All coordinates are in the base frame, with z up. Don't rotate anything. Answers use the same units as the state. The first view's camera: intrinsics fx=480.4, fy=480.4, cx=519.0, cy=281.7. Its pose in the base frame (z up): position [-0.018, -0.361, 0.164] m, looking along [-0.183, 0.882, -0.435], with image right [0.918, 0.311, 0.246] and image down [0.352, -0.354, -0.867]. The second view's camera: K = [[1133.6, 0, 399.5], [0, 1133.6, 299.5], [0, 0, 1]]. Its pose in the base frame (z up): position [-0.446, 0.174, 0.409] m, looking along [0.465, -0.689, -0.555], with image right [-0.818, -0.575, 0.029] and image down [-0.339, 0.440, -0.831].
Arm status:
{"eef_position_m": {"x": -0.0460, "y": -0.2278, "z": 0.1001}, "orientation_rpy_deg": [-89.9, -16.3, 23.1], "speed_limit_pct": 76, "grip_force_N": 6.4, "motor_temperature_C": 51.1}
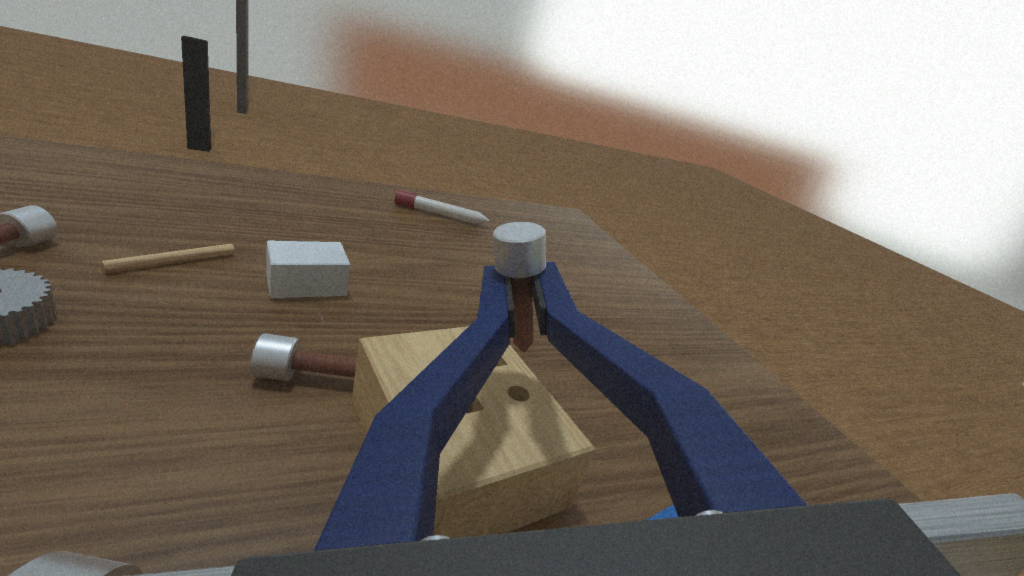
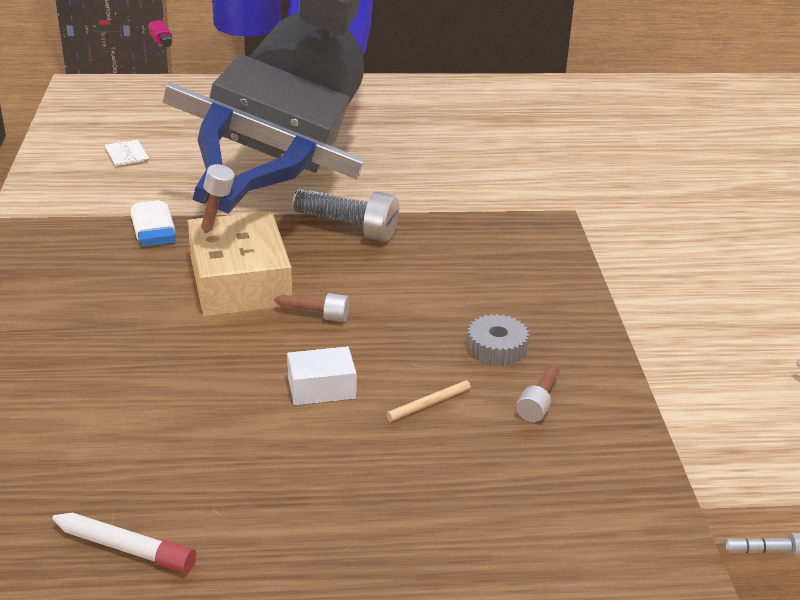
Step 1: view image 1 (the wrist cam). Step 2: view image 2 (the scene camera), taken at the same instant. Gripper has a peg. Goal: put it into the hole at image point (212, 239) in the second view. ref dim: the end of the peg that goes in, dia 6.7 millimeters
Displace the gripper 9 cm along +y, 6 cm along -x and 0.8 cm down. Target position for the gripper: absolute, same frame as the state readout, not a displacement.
{"x": -0.1060, "y": -0.1378, "z": 0.0921}

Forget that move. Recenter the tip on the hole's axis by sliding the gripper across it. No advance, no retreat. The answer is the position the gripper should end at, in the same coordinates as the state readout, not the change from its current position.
{"x": -0.0422, "y": -0.2366, "z": 0.1001}
